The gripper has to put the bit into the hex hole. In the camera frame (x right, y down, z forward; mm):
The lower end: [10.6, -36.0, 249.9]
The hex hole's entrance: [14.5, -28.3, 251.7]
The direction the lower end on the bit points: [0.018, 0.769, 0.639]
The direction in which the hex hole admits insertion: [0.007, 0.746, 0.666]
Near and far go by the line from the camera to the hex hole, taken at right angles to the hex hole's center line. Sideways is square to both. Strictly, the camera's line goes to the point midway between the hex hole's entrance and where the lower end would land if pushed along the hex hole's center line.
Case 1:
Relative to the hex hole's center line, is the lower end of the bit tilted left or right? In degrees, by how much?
1° right

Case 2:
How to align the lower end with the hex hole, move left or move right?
right

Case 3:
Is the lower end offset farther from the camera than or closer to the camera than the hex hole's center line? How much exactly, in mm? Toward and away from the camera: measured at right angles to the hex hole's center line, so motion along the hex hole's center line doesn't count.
3.6 mm farther

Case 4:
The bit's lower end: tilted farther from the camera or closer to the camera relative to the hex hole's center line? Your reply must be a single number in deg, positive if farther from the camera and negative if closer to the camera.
-2
